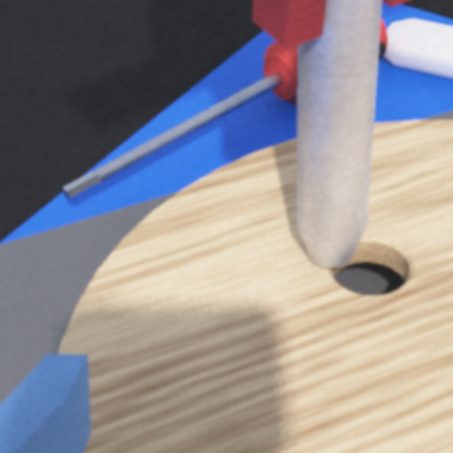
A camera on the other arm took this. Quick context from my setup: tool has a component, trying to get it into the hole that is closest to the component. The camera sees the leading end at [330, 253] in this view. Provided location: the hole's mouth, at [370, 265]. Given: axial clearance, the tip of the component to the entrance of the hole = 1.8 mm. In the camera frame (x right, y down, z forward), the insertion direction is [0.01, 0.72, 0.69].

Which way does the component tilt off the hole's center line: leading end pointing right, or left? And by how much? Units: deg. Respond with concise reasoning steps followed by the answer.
Leading end at [330, 253]
50 mm back along its center line: [338, 30]
If it were straight, that would be at [340, 35]
The difference has a component of 2.2 px left
At about 5.89 px/mm, that's 2.2 / 5.89 = 0.4 mm
Its top leans asin(0.4 / 50) = 0° that way
=> 0 degrees

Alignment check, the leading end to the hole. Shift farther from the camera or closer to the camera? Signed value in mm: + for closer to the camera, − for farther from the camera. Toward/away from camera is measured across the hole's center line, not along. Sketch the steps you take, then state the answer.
Leading end at [330, 253], hole at [370, 265]
Gap along the axis ≈ 1.8 mm
Pushed straight in, it lands at [330, 259]
Its miss has a component of 2.9 px farther from the camera
Scale that way ≈ 3.34 px/mm
Offset = 2.9 / 3.34 = 0.9 mm
=> 0.9

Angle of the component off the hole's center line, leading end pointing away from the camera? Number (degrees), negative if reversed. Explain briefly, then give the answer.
Leading end at [330, 253]
50 mm back along its center line: [338, 30]
If it were straight, that would be at [340, 35]
The difference has a component of 5.8 px farther from the camera
At about 3.05 px/mm, that's 5.8 / 3.05 = 1.9 mm
Its top leans asin(1.9 / 50) = 2° that way, so its leading end points closer to the camera
=> -2
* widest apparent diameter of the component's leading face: 43 px
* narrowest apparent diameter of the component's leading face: 28 px
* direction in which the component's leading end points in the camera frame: [0.01, 0.75, 0.66]
